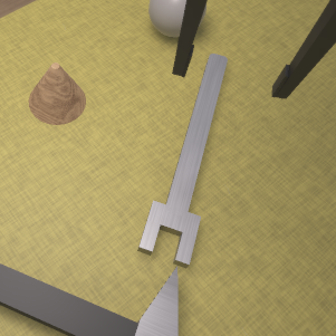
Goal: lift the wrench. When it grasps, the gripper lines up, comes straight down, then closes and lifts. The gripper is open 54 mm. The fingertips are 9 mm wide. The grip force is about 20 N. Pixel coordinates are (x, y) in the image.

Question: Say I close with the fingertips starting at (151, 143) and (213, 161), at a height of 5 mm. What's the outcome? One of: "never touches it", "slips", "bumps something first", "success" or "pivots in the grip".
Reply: success
